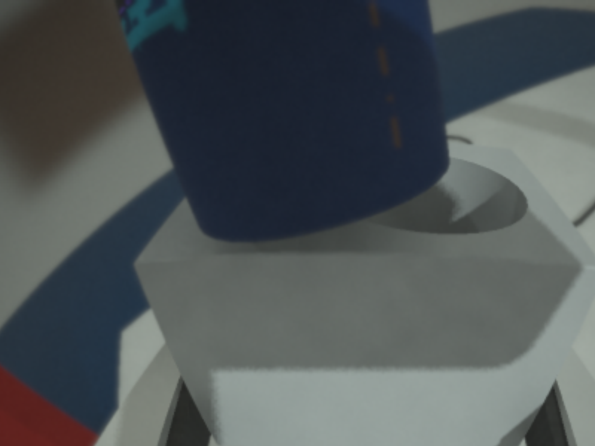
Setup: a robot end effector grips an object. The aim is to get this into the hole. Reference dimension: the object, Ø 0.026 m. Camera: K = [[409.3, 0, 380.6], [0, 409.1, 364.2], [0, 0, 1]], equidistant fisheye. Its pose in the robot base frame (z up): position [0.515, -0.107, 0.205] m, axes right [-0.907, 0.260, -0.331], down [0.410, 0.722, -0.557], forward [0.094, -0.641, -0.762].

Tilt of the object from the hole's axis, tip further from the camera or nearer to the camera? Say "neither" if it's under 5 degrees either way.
neither
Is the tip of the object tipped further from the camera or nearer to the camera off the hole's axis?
nearer
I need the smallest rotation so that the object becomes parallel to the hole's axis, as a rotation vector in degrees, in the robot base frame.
[-4, -11, -2]
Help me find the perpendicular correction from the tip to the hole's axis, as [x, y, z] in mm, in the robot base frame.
[-13.5, -7.4, -5.4]
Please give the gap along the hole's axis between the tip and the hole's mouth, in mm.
4.8 mm
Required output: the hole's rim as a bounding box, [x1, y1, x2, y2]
[322, 152, 527, 234]
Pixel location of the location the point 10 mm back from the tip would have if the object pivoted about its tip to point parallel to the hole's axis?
[317, 84]
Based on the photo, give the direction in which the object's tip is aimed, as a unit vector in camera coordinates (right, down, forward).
[0.17, 0.68, 0.71]
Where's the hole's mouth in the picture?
[426, 184]
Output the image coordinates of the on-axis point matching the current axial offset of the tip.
[429, 150]
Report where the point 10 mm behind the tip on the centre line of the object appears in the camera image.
[296, 86]
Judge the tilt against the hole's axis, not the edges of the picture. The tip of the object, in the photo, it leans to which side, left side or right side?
right
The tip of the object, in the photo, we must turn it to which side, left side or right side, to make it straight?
left
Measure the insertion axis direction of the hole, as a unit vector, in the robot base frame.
[0.37, 0.00, -0.93]
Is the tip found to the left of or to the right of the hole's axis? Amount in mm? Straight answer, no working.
left, 12.0 mm
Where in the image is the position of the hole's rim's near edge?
[436, 233]
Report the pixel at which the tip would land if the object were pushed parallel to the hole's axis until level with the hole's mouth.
[322, 220]
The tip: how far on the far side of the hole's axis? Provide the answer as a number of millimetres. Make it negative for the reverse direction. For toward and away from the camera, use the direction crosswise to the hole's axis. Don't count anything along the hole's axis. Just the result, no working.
-11.1
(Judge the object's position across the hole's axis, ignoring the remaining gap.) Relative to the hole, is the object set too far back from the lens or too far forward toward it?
Too far forward toward the lens, 11.1 mm.
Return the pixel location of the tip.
[320, 179]
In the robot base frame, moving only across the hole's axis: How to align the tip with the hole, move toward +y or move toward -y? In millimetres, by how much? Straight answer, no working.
-y, 7.4 mm
